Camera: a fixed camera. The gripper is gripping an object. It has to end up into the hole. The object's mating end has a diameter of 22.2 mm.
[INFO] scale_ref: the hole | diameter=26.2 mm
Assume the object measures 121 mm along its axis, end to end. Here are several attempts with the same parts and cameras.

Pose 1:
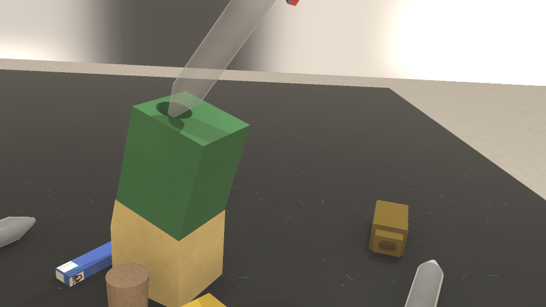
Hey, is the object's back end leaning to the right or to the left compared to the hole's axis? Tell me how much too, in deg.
right, 21 deg
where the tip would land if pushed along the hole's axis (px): [171, 116]
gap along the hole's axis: 1.1 mm

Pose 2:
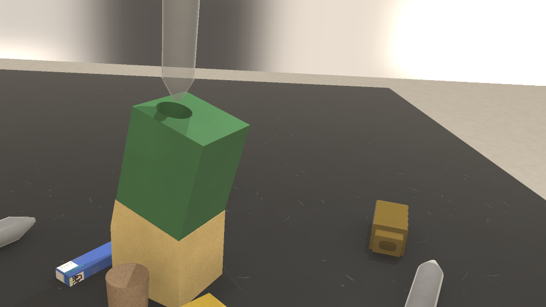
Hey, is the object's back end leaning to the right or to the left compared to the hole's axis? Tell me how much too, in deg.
left, 7 deg
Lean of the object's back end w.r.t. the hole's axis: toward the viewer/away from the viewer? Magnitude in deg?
toward, 17 deg
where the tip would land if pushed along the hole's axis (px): [175, 107]
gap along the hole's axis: 6.4 mm

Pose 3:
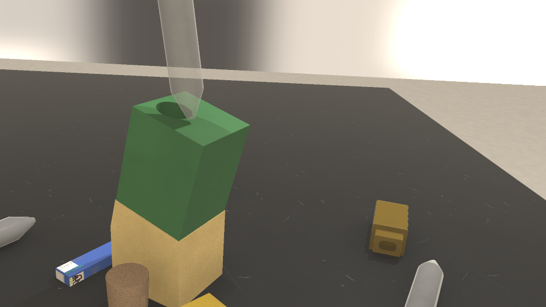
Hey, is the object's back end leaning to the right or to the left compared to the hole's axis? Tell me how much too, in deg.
left, 20 deg
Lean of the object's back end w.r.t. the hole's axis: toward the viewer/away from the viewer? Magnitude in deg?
away, 9 deg
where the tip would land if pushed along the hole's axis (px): [190, 122]
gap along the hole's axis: 3.2 mm

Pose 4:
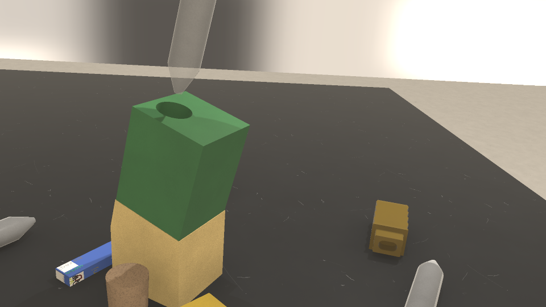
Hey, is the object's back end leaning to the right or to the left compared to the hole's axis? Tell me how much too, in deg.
0 deg
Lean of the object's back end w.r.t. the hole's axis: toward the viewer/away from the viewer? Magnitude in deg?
0 deg
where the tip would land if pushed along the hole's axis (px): [174, 110]
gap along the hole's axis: 13.8 mm

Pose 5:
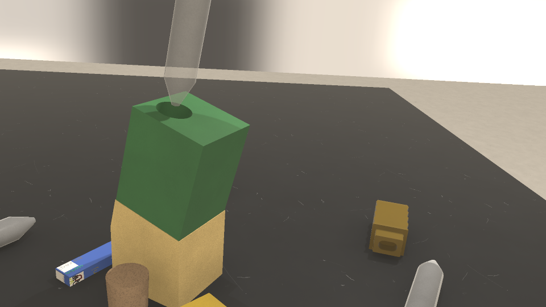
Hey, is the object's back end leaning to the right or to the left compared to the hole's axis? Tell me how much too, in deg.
left, 2 deg
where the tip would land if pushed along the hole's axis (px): [174, 109]
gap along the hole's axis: 3.9 mm
